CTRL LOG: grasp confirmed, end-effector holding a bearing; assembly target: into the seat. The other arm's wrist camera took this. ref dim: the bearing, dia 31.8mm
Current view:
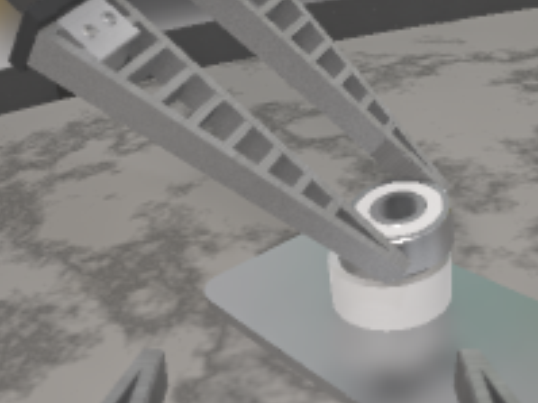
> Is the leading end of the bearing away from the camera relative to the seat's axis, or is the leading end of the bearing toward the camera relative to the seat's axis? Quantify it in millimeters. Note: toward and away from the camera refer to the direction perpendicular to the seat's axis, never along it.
3.5 mm toward
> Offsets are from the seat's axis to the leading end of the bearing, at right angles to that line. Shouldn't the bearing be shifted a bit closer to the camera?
No
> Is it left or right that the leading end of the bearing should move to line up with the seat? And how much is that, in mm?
4.8 mm left
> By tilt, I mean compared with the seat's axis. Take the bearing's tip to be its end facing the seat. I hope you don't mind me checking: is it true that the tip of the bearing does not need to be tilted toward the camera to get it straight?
No
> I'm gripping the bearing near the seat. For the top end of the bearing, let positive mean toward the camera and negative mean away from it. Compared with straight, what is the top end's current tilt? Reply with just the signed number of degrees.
9
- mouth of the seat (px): (389, 253)
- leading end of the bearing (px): (403, 240)
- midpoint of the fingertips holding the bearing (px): (420, 233)
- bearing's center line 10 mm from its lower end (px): (399, 214)
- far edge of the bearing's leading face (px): (400, 210)
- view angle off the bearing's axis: 51°
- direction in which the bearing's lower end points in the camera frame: [0.20, 0.80, 0.57]
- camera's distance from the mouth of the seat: 23.1 cm
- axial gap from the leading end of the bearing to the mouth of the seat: 6.4 mm
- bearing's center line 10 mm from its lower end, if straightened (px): (401, 211)
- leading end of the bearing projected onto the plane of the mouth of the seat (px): (404, 258)
